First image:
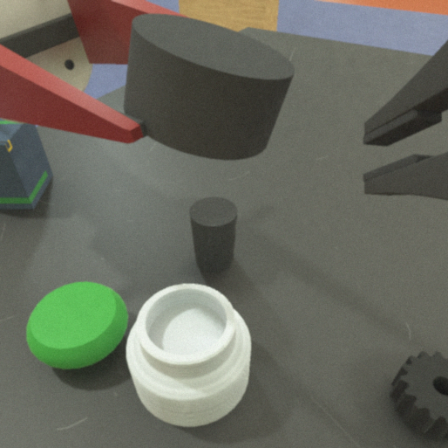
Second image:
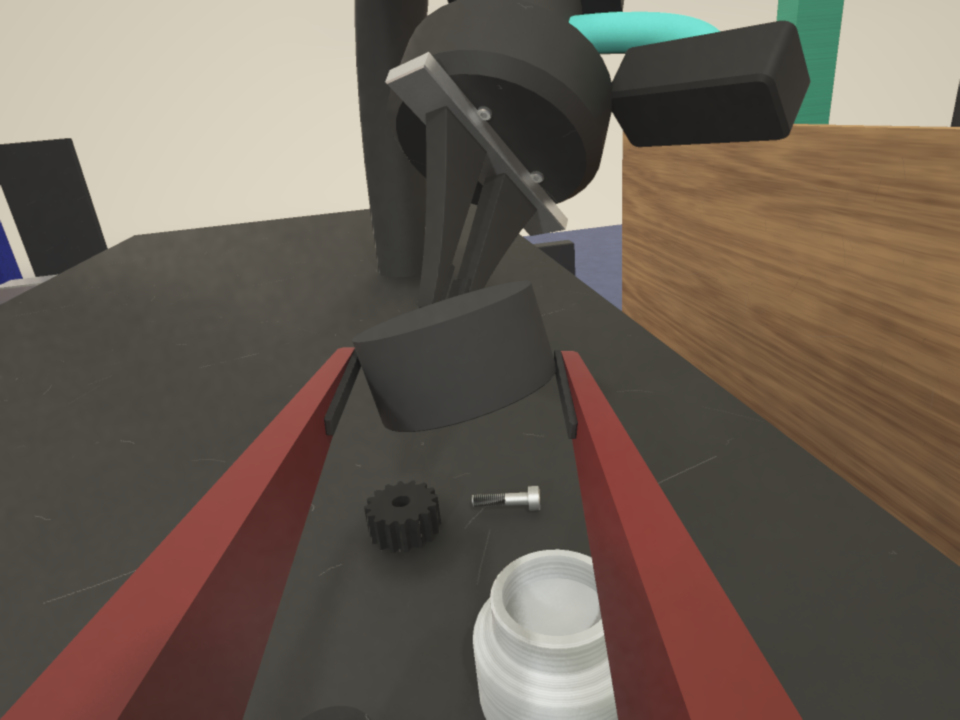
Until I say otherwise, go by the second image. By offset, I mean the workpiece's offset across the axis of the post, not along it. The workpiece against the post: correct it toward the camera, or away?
away
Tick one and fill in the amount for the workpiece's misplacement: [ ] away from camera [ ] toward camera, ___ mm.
Toward camera, 8 mm
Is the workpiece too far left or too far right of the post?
left
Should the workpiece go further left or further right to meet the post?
right
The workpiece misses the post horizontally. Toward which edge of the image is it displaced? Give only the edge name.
left
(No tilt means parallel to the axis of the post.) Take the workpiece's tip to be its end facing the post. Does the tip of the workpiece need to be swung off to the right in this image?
No.
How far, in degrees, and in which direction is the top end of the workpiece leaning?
13° to the left
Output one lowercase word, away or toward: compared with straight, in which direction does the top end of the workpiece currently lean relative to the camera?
away
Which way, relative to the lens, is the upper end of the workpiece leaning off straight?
Away from the lens
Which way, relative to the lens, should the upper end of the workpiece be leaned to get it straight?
Toward the lens
